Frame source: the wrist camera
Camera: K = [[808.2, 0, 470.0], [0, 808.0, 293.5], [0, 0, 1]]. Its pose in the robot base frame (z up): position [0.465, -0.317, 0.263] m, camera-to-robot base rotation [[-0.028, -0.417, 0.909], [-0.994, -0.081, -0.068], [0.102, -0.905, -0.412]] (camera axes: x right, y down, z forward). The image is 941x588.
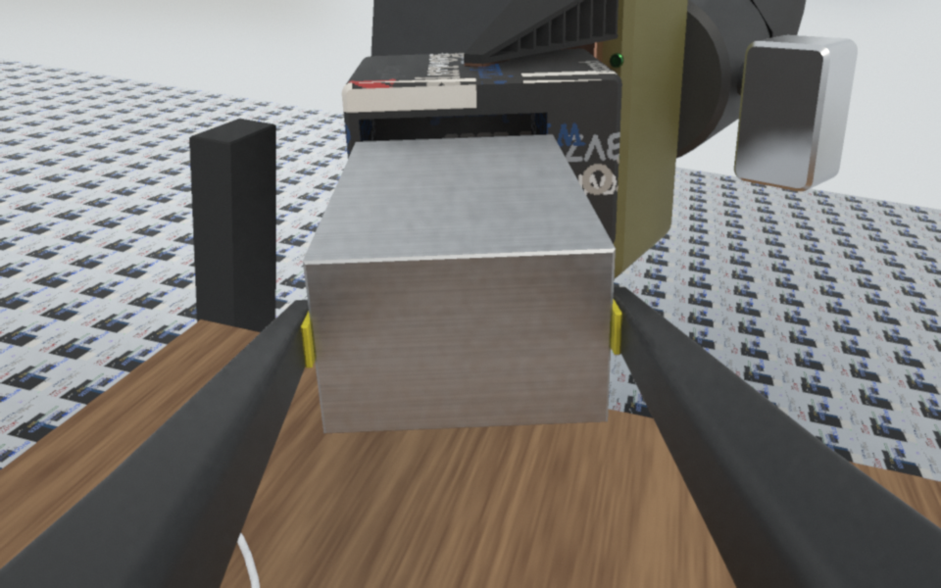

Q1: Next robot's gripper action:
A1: It's lined up and straight, so push it straight in.

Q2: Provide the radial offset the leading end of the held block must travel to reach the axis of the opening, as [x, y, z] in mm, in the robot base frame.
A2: [0.0, 0.1, 0.4]

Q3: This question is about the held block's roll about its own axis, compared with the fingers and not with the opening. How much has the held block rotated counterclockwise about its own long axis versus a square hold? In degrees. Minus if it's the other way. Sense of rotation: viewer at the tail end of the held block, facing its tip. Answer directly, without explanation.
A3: 0.0

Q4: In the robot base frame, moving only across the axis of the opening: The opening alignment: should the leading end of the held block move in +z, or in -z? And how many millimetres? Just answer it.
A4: 0 mm

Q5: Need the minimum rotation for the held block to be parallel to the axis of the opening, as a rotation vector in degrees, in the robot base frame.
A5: [0, 0, 0]
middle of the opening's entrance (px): (455, 177)
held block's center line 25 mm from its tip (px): (458, 233)
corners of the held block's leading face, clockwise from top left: (357, 143), (550, 136), (549, 252), (368, 259)
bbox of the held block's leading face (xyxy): [357, 136, 550, 259]
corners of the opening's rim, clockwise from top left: (358, 119), (547, 112), (546, 231), (368, 238)
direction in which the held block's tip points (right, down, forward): [-0.03, -0.40, 0.92]
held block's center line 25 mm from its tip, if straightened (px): (458, 233)
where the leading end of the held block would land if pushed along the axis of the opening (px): (455, 178)
